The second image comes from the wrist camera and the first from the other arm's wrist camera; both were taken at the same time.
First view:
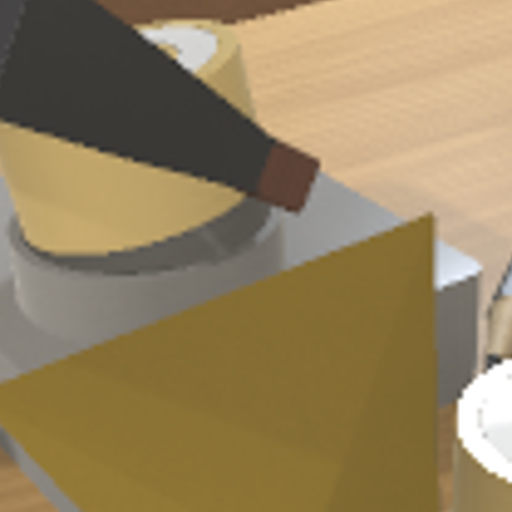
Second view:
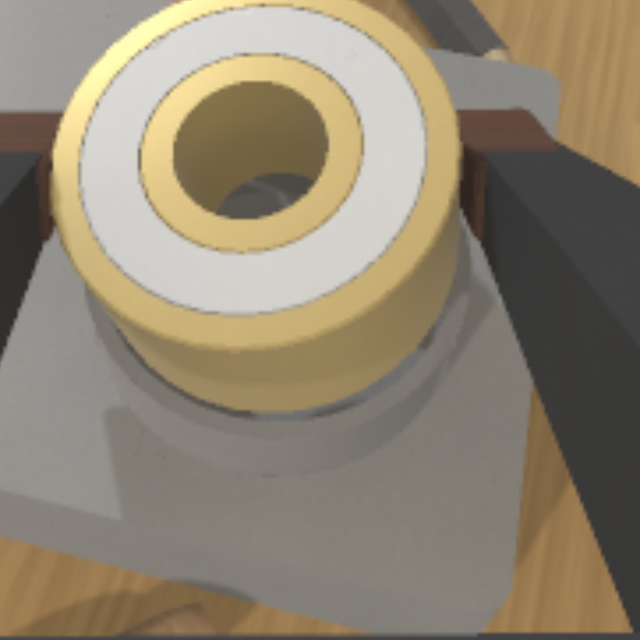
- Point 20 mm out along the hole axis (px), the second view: (279, 144)
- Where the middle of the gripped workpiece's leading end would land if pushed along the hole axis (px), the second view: (276, 249)
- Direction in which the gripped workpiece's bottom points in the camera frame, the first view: [0.28, 0.78, 0.56]
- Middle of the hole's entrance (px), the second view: (276, 249)
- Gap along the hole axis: 3.4 mm
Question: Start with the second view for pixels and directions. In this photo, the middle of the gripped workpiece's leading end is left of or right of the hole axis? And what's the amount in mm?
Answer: 0.0 mm
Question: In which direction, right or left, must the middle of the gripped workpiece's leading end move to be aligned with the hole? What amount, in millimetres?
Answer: 0.0 mm
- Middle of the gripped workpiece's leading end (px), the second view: (277, 233)
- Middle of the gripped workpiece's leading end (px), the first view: (142, 193)
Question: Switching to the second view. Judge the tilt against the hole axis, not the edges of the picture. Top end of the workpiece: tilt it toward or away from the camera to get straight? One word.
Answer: away
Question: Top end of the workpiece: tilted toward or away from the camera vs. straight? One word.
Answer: toward
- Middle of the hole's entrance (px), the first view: (144, 214)
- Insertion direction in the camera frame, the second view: [0.00, 0.60, 0.80]
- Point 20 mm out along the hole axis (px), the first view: (131, 86)
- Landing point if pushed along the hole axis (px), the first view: (144, 214)
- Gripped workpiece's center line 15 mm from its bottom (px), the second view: (256, 167)
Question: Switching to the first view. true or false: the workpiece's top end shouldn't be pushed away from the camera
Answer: true
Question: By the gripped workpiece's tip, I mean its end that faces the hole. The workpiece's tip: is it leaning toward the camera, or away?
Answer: toward
